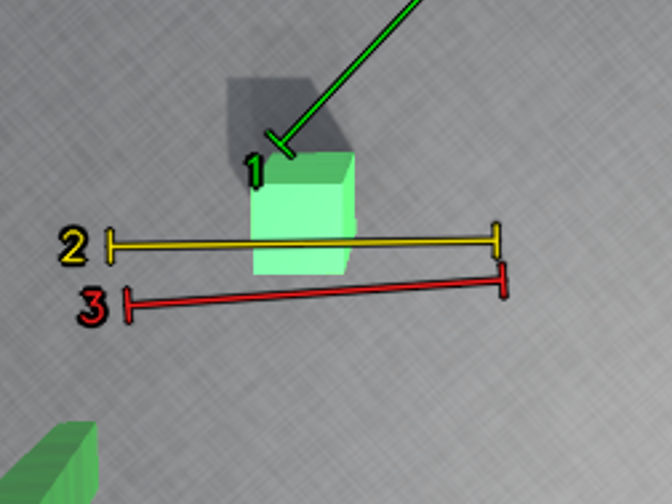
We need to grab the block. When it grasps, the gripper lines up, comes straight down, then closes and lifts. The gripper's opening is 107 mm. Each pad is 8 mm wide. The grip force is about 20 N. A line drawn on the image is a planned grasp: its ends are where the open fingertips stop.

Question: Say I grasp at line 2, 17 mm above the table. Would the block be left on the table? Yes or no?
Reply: No
